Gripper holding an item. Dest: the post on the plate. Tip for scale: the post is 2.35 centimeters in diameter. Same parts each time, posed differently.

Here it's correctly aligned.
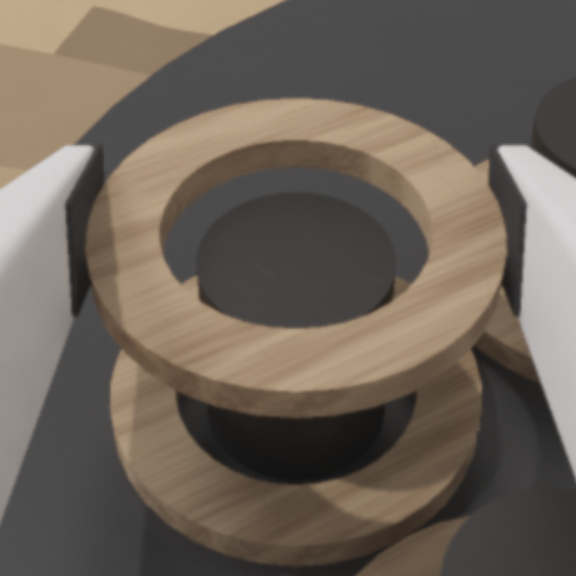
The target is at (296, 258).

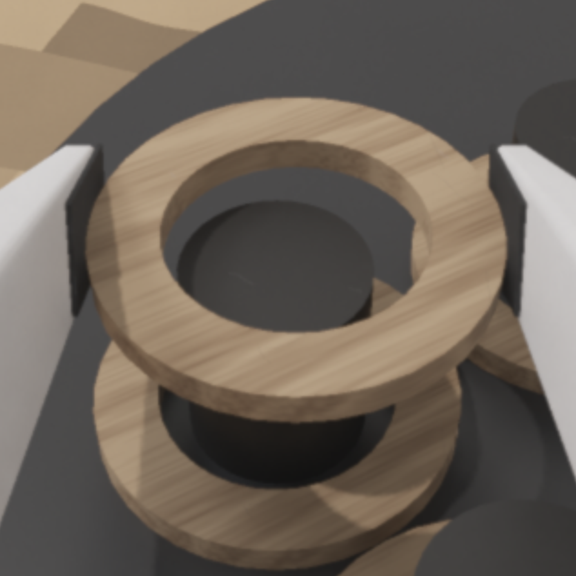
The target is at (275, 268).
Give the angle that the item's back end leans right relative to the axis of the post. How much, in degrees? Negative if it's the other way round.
0

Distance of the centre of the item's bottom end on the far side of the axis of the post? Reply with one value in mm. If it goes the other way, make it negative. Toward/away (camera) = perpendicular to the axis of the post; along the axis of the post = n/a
-0.5
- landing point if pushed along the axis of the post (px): (296, 270)
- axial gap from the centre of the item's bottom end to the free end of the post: 2.5 mm

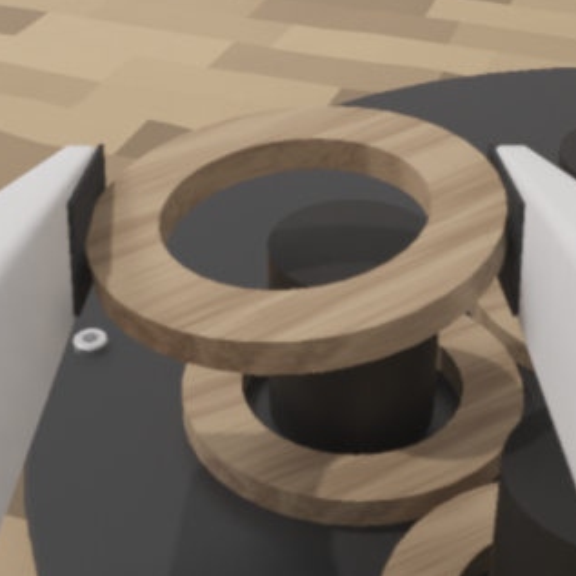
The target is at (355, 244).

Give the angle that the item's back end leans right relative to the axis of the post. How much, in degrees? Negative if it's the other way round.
-5

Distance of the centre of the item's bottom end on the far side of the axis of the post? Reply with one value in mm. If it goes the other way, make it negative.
-16.9
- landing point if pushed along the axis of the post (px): (298, 318)
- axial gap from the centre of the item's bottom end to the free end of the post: 11.1 mm

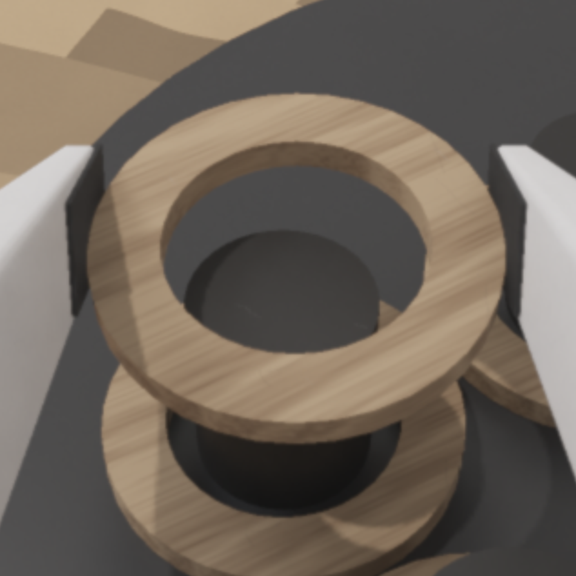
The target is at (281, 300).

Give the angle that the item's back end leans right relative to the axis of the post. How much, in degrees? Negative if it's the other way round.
0

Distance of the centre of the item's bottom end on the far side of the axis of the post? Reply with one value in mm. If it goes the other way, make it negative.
1.5
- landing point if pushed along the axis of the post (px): (296, 291)
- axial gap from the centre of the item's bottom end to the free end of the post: 4.8 mm

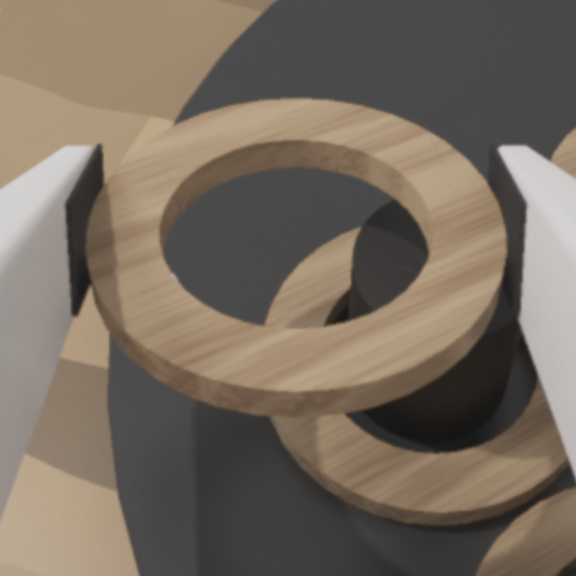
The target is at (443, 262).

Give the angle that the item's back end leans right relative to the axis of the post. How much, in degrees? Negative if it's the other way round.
-1

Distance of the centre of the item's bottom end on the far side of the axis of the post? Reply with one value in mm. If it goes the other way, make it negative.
-9.0
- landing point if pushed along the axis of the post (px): (296, 309)
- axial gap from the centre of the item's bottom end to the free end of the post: 12.0 mm

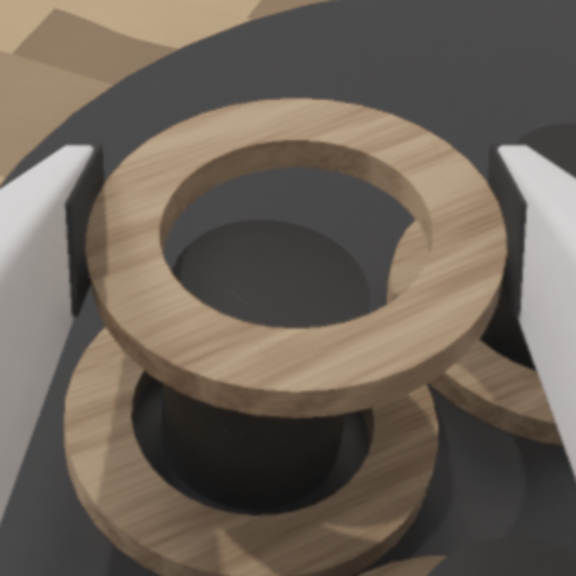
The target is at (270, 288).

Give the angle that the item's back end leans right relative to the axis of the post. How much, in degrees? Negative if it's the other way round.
-6

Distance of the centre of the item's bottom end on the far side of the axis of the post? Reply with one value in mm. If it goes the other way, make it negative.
3.2
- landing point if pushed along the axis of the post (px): (293, 271)
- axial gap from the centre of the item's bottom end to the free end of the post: 2.9 mm

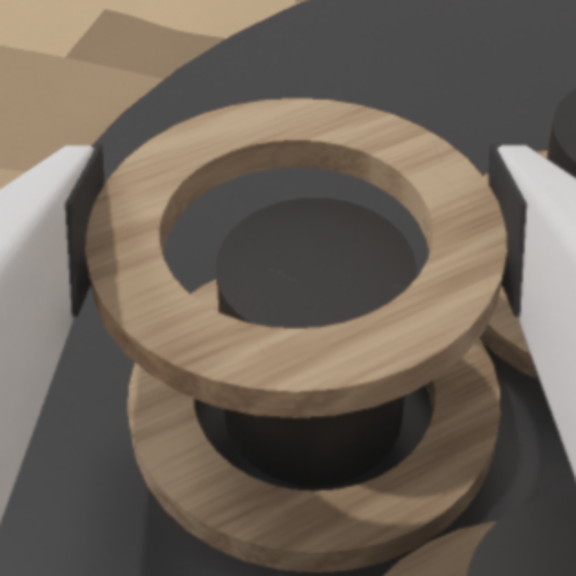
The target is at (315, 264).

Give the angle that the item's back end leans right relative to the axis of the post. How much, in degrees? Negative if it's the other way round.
0

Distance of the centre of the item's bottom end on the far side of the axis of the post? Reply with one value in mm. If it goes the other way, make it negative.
0.6
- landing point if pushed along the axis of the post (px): (296, 260)
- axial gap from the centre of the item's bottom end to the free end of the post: 1.0 mm

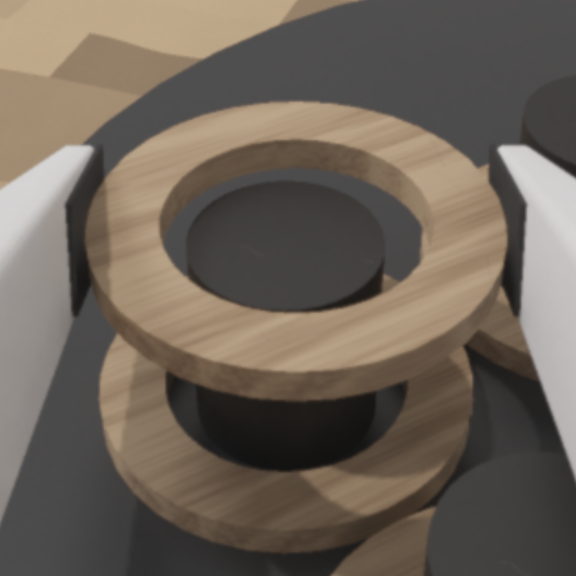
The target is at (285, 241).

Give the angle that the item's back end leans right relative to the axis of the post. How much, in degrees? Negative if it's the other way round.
0

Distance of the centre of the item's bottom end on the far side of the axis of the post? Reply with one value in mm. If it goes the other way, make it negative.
-1.6
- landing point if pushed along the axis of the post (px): (296, 250)
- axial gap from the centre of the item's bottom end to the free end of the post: 0.2 mm
